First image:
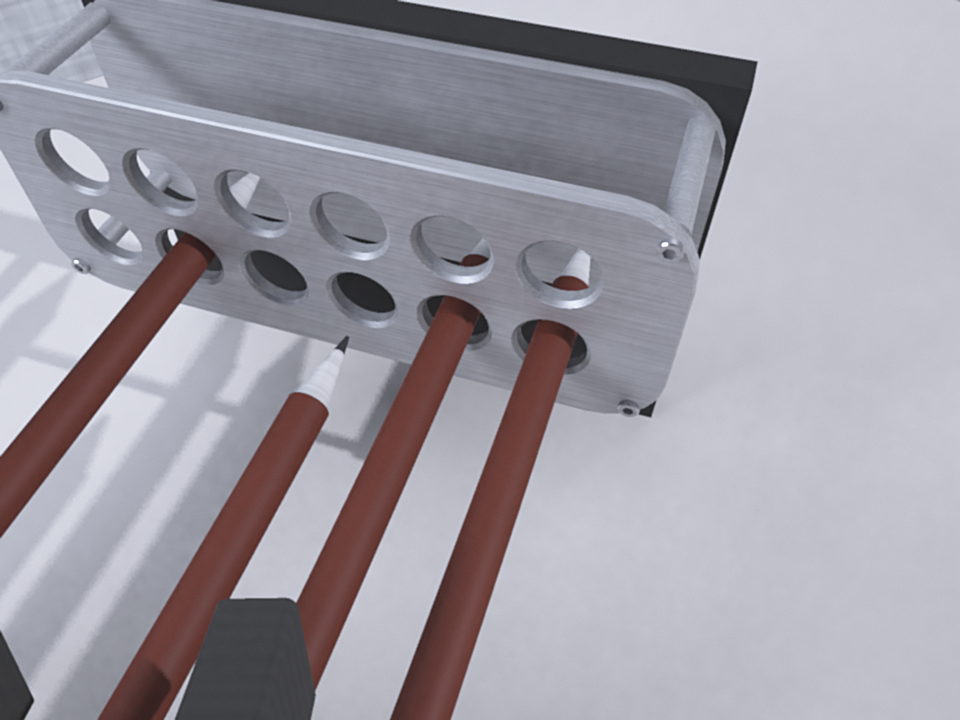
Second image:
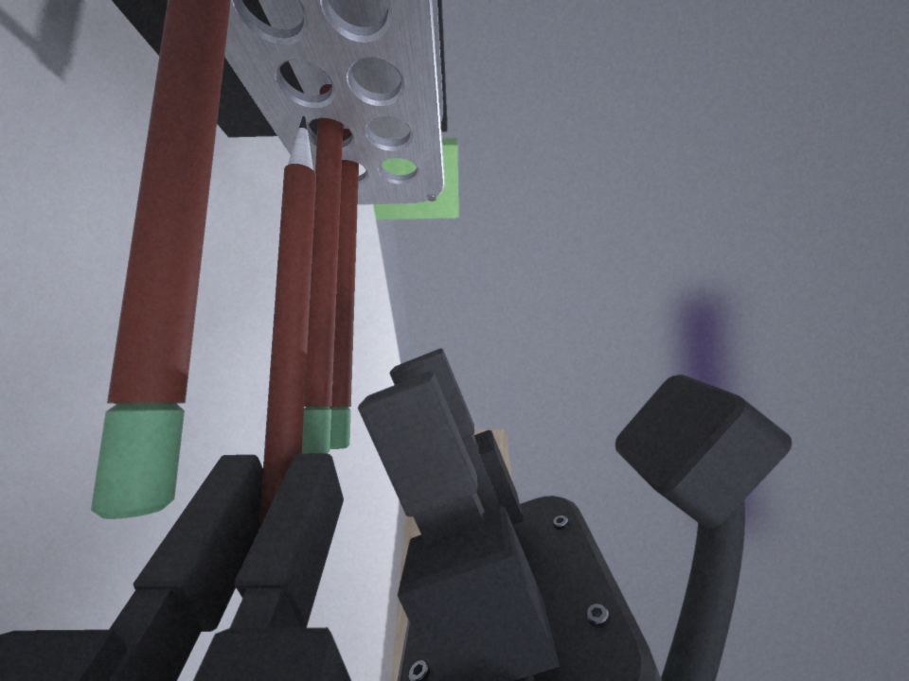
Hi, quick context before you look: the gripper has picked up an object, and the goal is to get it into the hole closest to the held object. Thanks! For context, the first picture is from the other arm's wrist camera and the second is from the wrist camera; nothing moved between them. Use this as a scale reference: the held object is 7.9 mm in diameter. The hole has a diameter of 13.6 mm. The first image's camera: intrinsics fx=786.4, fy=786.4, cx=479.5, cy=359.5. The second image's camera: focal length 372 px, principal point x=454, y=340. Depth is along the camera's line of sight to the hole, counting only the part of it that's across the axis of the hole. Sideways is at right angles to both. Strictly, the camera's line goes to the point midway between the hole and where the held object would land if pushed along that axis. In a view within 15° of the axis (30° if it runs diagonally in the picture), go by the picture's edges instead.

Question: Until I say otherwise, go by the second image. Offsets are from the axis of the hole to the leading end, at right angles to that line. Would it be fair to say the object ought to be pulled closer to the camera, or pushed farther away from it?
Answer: pulled

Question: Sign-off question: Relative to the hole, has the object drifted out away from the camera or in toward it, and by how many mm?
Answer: Out away from the camera, 1 mm

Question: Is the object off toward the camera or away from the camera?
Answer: away from the camera
